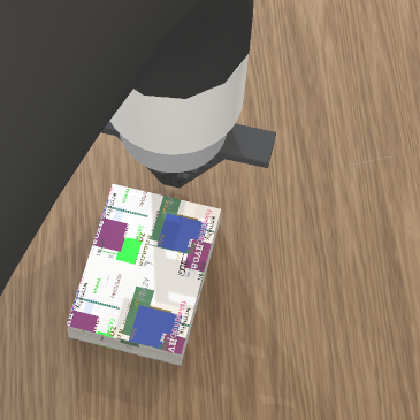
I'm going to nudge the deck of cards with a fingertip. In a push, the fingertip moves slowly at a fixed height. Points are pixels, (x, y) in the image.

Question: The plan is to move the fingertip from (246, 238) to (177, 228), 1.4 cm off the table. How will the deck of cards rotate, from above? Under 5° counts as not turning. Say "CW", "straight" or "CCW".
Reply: CCW
